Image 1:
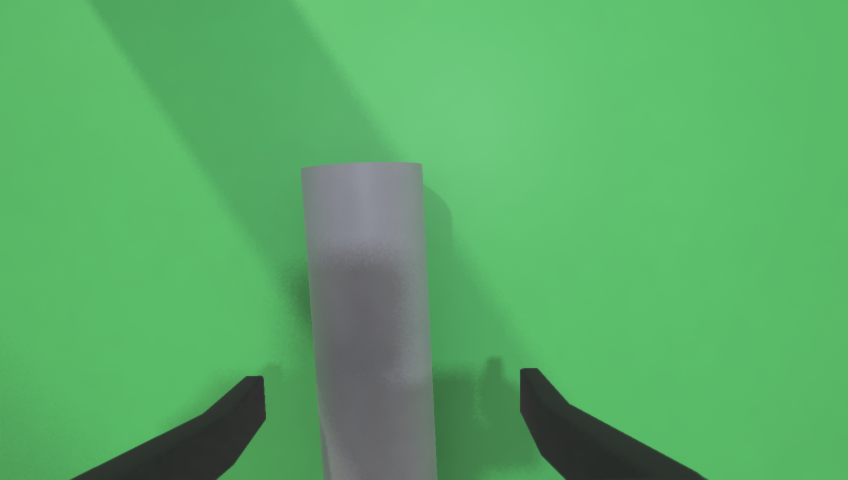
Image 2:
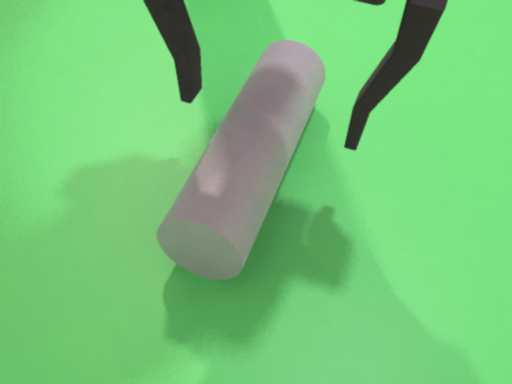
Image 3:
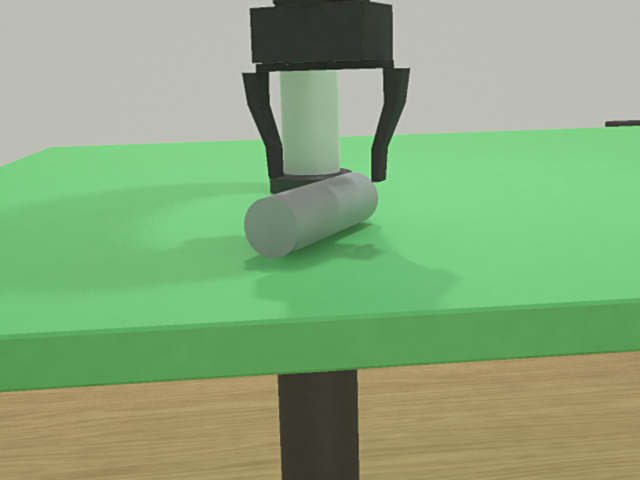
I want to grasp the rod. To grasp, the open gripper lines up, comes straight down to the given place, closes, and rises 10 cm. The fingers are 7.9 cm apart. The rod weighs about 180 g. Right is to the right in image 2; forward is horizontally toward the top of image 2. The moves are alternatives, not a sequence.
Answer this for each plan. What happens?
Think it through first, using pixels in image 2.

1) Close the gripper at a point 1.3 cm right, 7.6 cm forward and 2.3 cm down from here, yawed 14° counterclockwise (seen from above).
Open fingertips: (223, 56) and (350, 69)
Their height above the table: 2.2 cm
Way in: clear.
The fingers overlap it by 2.0 cm from their tips.
They meet a corner or a slope.
That's too steep for friction to hold.
Answer: It slips out as the fingers close.

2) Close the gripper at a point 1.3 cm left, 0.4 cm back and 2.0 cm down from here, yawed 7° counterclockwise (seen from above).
Open fingertips: (170, 135) and (318, 164)
Their height above the table: 2.5 cm
Way in: clear.
The fingers overlap it by 1.7 cm from their tips.
Width at the pads: 4.1 cm
Once gripped, the pads press on it about 15° from head-on.
Weight: about 180 g
Center of mass: (252, 146), 0.8 cm horizontally from the middle of where it's gripped
The pads can hold that.
Answer: It's held firmly, and lifts cleanly.

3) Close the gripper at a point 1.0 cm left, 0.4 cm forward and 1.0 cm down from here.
Open fingertips: (179, 104) and (323, 146)
Their height above the table: 3.5 cm
Way in: clear.
The fingers overlap it by 0.6 cm from their tips.
They meet a corner or a slope.
That's too steep for friction to hold.
Answer: It slips out of the fingers as they lift.

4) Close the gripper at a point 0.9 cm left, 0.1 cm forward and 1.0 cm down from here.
Open fingertips: (181, 109) and (326, 151)
Their height above the table: 3.5 cm
Way in: clear.
The fingers overlap it by 0.7 cm from their tips.
They meet a corner or a slope.
That's too steep for friction to hold.
Answer: It slips out of the fingers as they lift.

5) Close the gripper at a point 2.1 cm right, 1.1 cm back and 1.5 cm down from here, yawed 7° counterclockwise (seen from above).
Open fingertips: (234, 140) and (389, 171)
Their height above the table: 3.0 cm
Way in: a finger hits the rod at (231, 133).
Answer: A finger hits the rod on the way in.

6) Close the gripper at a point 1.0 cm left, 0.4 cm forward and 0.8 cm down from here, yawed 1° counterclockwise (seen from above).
Open fingertips: (177, 102) and (323, 142)
Their height above the table: 3.8 cm
Way in: clear.
The fingers overlap it by 0.4 cm from their tips.
They meet a corner or a slope.
That's too steep for friction to hold.
Answer: It slips out of the fingers as they lift.
